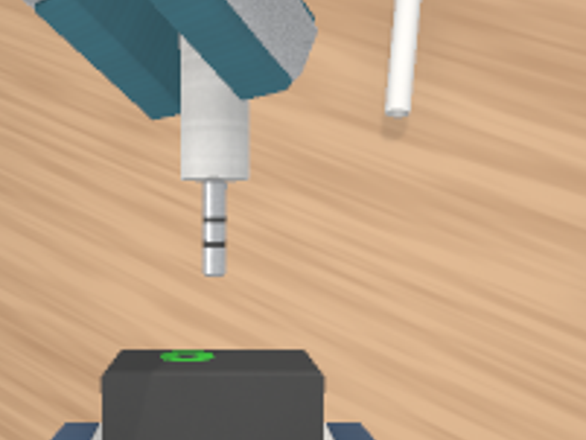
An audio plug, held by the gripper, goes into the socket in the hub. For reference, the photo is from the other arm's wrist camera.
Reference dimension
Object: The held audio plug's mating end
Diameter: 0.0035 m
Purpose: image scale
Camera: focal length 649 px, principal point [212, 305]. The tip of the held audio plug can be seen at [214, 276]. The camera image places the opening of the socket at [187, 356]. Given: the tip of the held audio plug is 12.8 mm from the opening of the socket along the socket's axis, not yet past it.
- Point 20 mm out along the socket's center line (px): [186, 227]
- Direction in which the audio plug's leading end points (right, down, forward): [0.00, 0.99, 0.12]
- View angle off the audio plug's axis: 86°
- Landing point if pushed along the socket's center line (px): [214, 362]
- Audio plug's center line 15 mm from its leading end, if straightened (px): [214, 172]
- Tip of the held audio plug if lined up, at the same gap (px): [186, 274]
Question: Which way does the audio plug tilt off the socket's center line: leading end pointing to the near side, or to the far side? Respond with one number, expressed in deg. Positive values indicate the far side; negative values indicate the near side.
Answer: 0
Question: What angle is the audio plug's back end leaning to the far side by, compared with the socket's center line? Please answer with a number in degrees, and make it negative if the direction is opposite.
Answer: 0
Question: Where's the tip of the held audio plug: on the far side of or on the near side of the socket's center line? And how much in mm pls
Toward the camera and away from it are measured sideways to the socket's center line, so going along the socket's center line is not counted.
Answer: Can't tell exactly from this view: somewhere between 12 mm to the near side and 2 mm to the near side. I'd look again from closer, or from another side.
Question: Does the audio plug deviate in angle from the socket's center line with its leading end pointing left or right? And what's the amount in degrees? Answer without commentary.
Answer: 0°
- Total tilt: 0°
